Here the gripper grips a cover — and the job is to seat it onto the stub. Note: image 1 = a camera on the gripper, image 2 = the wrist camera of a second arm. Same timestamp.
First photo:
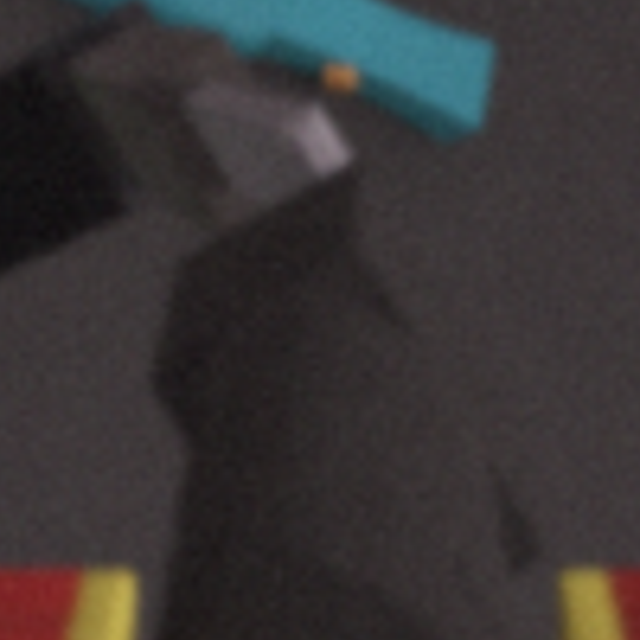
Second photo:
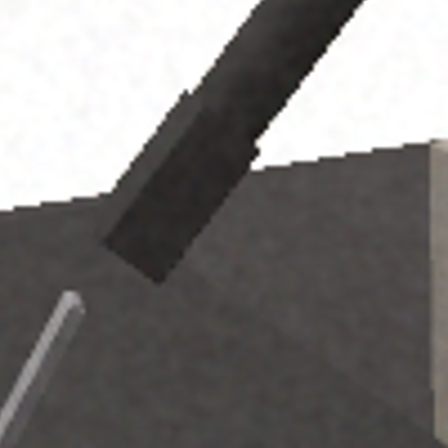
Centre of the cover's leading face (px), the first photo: (347, 346)
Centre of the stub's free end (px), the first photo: (335, 178)
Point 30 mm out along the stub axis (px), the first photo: (412, 206)
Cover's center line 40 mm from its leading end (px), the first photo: (345, 563)
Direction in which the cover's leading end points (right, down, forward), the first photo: [-0.06, -0.14, 0.99]
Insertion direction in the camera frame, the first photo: [-0.18, 0.00, 0.98]
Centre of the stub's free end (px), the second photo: (76, 298)
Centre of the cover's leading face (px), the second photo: (122, 253)
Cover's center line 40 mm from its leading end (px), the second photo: (290, 29)
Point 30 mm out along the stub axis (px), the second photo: (175, 111)
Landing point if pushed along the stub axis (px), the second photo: (98, 298)
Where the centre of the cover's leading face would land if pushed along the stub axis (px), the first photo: (330, 333)

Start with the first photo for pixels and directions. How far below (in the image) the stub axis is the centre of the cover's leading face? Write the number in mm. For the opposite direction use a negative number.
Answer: 8

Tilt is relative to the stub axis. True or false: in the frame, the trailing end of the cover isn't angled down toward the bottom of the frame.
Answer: False

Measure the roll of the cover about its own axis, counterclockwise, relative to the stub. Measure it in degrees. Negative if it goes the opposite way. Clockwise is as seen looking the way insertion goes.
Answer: -0.4
